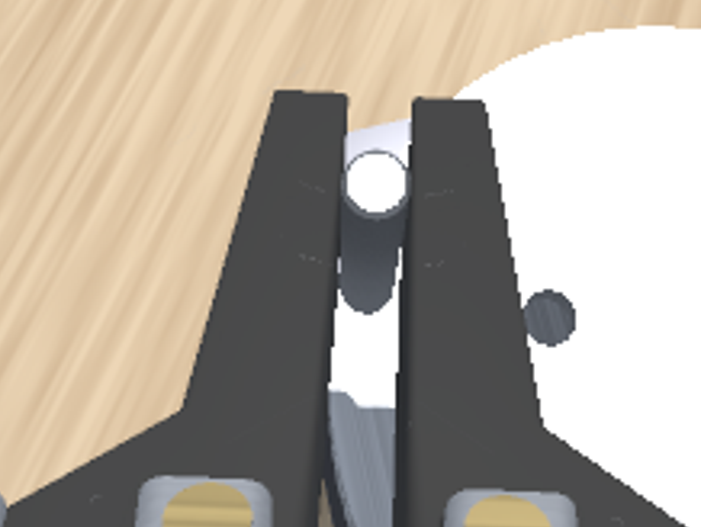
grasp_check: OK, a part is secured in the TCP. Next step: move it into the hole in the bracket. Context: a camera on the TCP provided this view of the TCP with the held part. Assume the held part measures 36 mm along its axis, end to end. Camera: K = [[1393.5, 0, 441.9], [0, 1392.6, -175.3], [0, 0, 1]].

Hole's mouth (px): (549, 317)
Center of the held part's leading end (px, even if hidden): (367, 287)
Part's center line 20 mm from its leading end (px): (371, 235)
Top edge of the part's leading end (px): (367, 264)
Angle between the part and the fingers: 52°
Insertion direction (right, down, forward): [-0.06, 0.52, 0.85]
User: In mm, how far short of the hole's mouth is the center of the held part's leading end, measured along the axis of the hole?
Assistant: Hard to tell from nearly end-on: probably 24 to 42 mm. A look from the side would settle it.
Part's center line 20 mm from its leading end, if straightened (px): (371, 230)
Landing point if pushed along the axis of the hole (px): (362, 346)
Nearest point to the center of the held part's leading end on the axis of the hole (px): (585, 254)
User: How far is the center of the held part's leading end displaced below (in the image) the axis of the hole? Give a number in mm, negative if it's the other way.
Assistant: 4
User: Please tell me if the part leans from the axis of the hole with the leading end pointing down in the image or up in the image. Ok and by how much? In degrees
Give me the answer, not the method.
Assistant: 1° up
